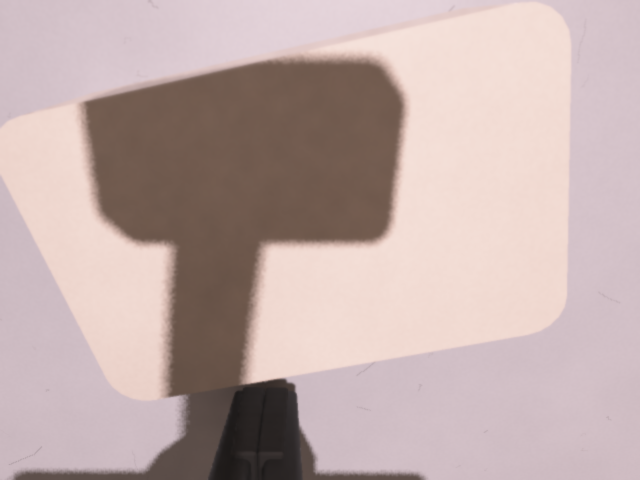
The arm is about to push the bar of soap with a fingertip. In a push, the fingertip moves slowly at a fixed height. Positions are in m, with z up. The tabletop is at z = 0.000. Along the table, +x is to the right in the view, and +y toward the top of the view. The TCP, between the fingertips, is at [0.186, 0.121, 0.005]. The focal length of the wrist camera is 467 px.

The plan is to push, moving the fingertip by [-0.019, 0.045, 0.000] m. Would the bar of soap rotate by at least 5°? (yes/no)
yes

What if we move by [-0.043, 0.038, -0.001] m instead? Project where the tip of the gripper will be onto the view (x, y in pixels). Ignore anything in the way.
[64, 278]
